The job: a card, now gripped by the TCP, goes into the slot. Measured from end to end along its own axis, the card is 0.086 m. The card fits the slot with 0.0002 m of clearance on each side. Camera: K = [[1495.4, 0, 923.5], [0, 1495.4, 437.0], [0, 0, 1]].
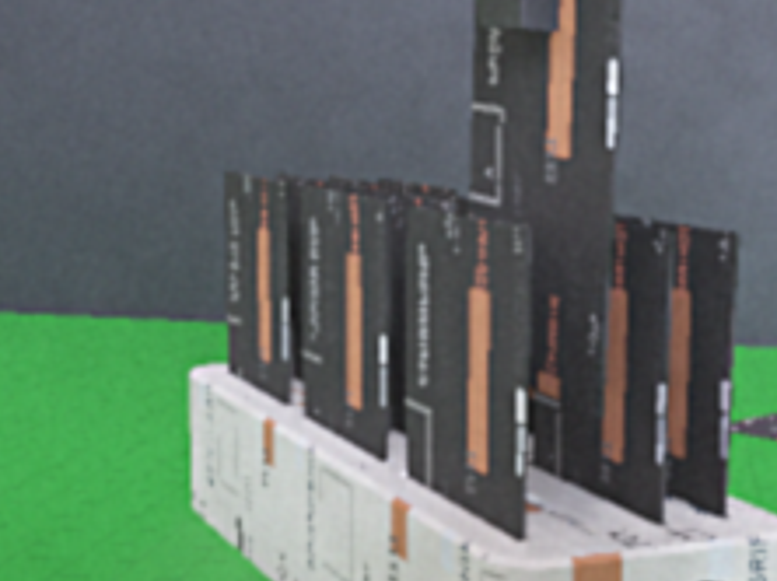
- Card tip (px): (530, 386)
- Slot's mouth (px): (529, 498)
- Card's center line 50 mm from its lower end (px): (540, 108)
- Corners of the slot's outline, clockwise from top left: (471, 469), (477, 469), (596, 530), (589, 531)
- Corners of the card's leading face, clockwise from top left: (468, 359), (472, 359), (600, 416), (596, 417)
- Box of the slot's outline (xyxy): [471, 469, 596, 531]
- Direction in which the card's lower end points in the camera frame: [-0.09, 0.97, 0.22]
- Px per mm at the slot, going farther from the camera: 1.3
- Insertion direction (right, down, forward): [-0.07, 0.98, 0.18]
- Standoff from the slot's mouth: 20.8 mm
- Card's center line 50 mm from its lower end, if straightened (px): (535, 107)
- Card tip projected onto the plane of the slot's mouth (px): (528, 496)

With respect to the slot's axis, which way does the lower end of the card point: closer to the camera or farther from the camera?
Farther

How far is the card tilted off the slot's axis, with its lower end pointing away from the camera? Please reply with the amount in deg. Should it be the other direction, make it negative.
3

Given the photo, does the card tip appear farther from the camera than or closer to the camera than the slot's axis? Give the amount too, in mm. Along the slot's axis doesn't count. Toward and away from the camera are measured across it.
Unclear from this view: probably between 3.0 mm closer and 9.0 mm farther. I'd look again from closer, or from another side.

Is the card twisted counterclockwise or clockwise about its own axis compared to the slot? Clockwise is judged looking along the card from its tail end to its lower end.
Counterclockwise

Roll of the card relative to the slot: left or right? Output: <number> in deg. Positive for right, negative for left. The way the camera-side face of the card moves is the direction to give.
2

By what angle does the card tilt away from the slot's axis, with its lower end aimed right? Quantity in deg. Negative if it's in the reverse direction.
-1
